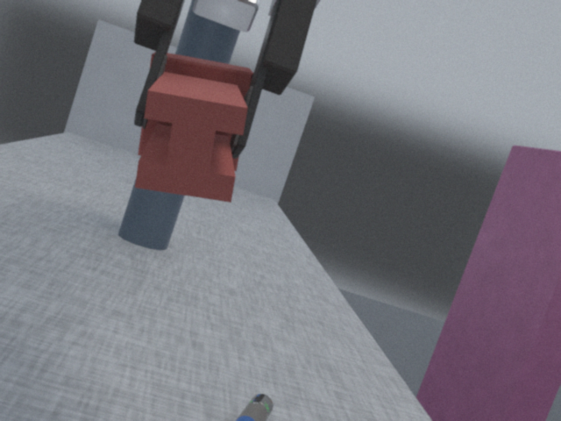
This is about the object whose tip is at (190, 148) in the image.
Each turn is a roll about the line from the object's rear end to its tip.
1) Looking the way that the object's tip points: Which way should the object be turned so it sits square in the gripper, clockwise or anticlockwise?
Anticlockwise
